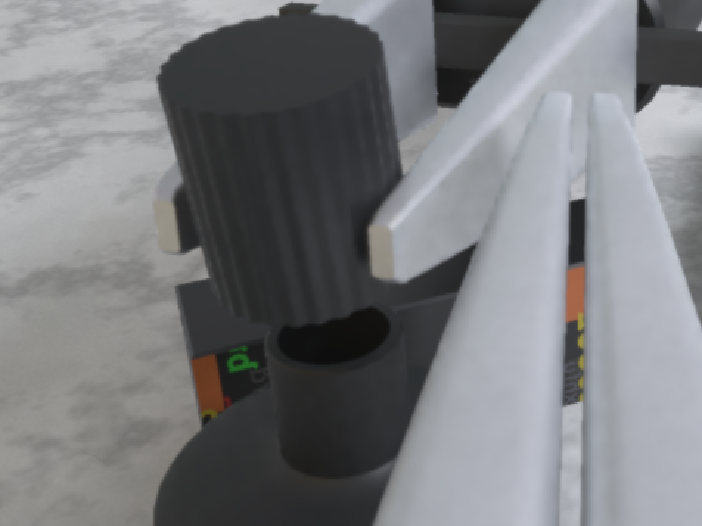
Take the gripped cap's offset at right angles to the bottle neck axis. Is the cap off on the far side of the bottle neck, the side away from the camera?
No
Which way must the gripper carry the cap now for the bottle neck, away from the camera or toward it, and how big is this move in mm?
Away from the camera, 3 mm.
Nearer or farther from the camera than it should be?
nearer
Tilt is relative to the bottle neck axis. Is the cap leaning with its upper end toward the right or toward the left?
Its upper end is leaning toward the left.
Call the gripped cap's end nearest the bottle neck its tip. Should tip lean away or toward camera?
toward
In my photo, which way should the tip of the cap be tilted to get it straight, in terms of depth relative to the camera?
Toward the camera
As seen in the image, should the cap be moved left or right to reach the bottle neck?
Right
